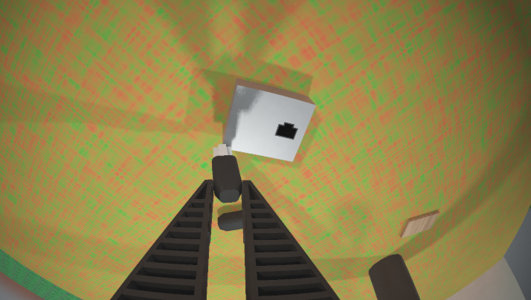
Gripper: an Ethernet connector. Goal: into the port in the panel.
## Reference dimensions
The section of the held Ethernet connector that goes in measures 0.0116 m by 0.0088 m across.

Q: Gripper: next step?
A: Tilt the Ethernet connector's rear end 6° left and 2° toward the camera, pivoting on its tip. Roll it 11° clockwise, as seen from its rear end. Move the Ethernet connector 44 mm right and 5 mm toward the camera. Then slide it straight in.
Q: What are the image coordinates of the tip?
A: [221, 151]
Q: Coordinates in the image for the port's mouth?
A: [286, 131]
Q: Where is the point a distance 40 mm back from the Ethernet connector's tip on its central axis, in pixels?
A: [228, 191]
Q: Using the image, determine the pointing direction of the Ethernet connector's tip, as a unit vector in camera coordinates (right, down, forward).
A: [-0.11, -0.63, 0.77]
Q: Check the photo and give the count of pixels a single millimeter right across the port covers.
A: 1.5
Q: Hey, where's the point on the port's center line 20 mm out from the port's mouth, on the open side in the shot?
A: [293, 147]
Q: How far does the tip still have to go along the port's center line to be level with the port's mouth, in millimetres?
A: 2 mm
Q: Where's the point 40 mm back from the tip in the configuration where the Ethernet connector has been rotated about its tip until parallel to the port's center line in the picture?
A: [220, 190]
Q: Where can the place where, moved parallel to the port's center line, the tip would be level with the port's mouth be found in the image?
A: [222, 149]
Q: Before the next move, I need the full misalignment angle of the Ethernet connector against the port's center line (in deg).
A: 6°
